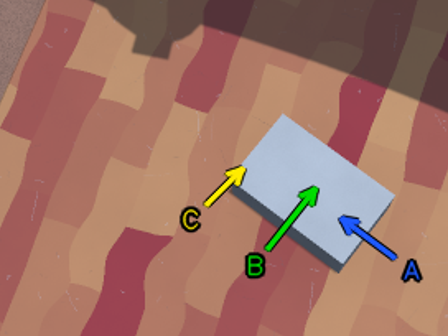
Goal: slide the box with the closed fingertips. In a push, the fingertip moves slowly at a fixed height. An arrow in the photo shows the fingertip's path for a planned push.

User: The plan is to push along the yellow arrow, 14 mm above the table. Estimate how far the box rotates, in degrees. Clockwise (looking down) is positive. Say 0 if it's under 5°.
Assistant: 14
